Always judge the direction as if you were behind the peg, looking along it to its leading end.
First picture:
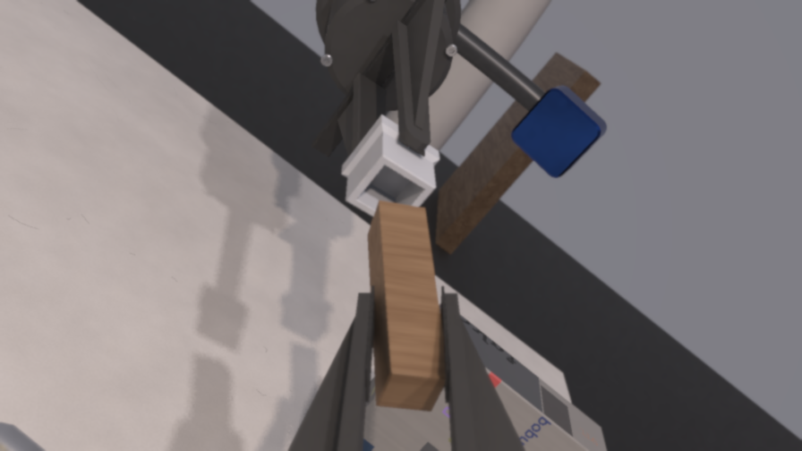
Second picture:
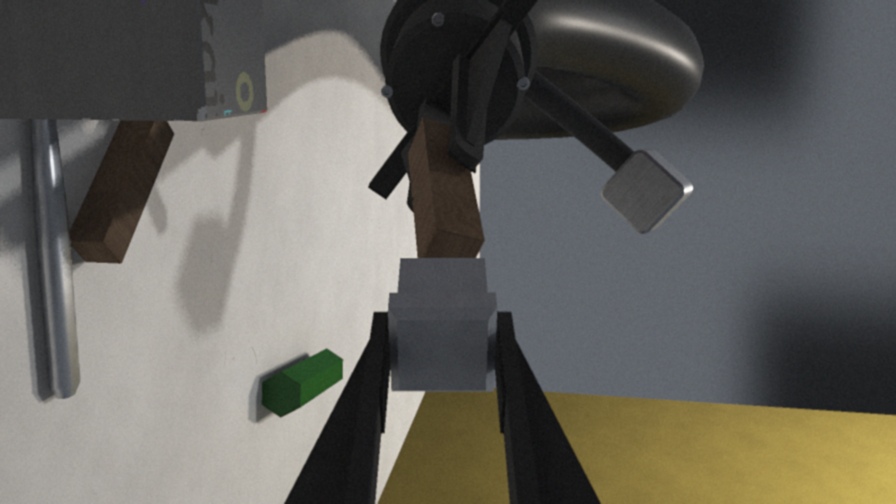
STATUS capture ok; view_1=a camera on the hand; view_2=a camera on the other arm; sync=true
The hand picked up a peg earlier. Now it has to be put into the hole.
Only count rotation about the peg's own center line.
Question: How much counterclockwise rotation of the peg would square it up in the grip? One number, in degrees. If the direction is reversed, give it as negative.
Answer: +16

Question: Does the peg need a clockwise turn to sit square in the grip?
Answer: No

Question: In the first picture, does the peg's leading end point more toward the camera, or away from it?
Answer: Away
